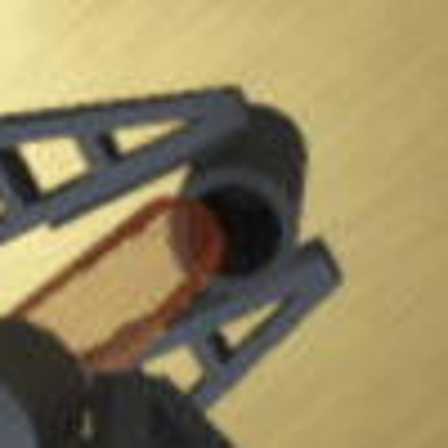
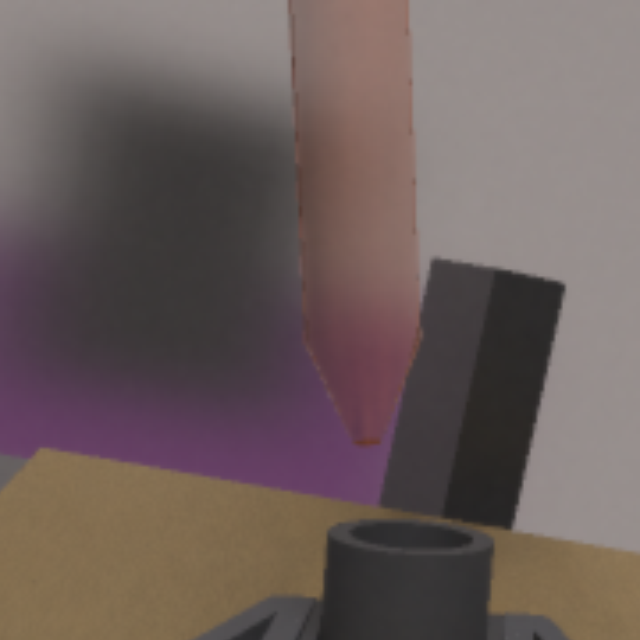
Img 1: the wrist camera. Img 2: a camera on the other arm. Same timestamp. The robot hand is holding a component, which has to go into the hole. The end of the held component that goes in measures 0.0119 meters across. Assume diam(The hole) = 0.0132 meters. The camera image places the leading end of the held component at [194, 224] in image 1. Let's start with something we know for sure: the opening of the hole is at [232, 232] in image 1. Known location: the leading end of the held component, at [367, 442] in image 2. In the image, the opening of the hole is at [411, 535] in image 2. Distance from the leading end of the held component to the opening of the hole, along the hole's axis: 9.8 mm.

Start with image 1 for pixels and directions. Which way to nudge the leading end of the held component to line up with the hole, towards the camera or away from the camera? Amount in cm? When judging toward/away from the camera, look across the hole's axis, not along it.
0.23 cm away

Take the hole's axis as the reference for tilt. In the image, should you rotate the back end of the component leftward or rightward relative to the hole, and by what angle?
Rightward, 8°

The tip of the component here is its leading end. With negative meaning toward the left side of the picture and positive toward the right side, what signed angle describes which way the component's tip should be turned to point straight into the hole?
-8°
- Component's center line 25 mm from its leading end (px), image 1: [144, 270]
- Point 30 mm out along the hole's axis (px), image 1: [214, 301]
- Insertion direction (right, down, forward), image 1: [0.13, -0.13, 0.98]
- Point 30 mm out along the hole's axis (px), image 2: [433, 252]
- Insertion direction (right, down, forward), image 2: [-0.08, 1.00, 0.04]
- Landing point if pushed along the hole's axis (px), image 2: [360, 535]
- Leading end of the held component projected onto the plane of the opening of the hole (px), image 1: [201, 204]

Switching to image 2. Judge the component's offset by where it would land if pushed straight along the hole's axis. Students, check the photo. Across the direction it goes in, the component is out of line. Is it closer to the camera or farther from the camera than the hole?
Closer

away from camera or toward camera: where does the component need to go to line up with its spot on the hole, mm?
away from camera, 1.5 mm
